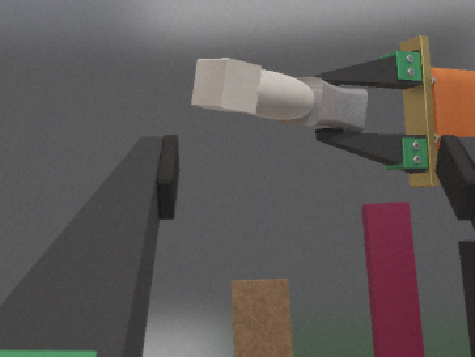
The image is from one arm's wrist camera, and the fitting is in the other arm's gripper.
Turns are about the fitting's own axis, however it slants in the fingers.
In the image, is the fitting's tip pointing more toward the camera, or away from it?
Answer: toward
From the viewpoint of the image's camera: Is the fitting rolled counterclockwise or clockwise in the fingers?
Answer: clockwise
